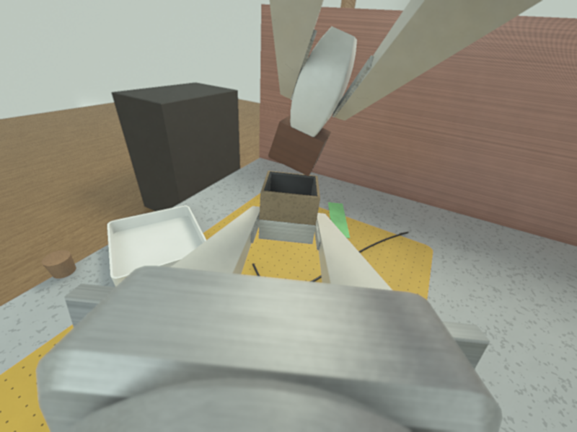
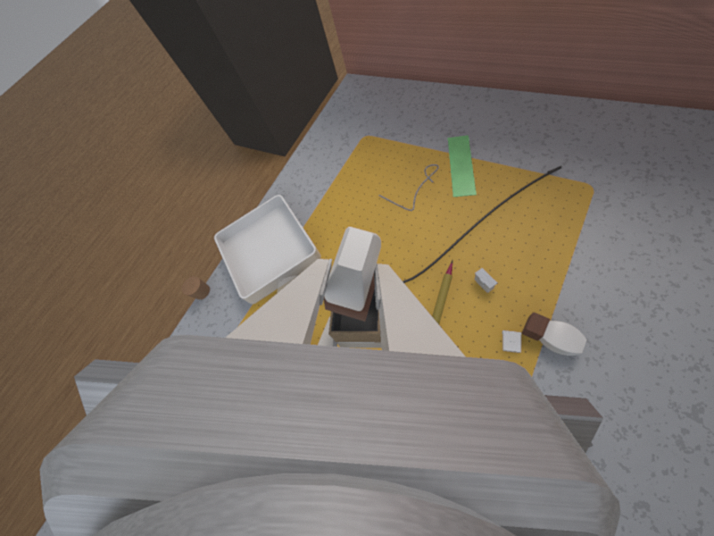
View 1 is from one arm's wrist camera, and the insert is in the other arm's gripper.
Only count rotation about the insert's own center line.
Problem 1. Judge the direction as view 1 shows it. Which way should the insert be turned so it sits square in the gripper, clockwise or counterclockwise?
counterclockwise

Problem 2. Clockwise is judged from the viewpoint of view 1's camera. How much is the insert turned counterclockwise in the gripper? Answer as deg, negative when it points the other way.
-12

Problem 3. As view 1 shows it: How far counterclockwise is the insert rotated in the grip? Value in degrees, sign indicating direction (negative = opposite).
-12
